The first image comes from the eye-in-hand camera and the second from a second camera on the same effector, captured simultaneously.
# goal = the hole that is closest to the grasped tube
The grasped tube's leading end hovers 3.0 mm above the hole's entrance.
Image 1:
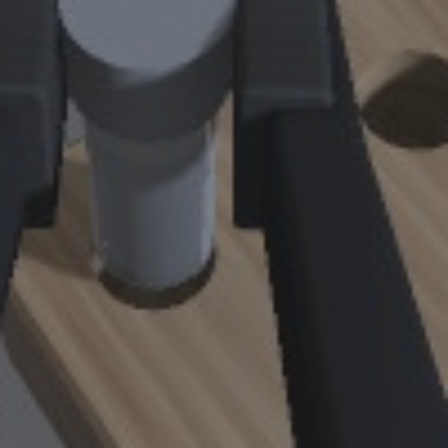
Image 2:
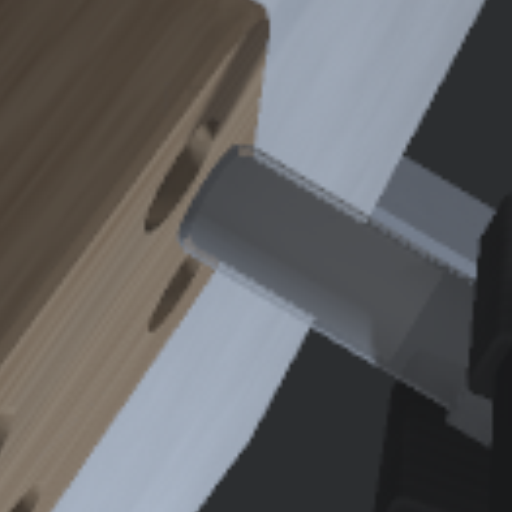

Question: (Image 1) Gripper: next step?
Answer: It's lined up and straight, so slide it straight in.
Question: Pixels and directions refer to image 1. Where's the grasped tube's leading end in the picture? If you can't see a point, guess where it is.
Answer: (153, 238)
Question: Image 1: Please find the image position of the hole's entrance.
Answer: (154, 252)
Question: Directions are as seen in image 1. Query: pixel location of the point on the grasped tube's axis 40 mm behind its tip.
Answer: (147, 10)
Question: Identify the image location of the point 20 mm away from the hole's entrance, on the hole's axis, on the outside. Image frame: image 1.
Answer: (150, 152)
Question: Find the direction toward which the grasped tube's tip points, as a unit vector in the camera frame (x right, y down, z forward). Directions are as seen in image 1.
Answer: [-0.01, 0.60, 0.80]
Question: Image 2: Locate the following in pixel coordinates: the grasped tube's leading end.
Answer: (208, 192)
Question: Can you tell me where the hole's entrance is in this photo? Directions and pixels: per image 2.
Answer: (181, 175)
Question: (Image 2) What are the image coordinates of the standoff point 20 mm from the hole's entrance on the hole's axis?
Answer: (360, 282)
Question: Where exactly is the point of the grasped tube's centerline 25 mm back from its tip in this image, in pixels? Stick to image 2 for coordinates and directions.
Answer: (430, 325)
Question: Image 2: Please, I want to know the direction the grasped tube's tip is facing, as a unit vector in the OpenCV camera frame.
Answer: [-0.85, -0.52, -0.06]
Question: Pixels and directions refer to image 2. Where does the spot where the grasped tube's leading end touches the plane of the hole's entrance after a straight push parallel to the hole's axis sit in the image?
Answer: (181, 176)
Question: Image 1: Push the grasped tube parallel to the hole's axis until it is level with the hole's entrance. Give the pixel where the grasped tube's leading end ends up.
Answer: (154, 252)
